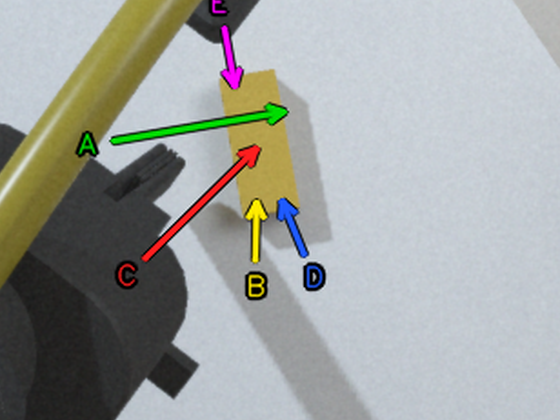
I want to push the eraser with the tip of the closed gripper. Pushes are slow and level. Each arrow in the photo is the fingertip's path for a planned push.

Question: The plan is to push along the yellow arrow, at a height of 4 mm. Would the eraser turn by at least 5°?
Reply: No
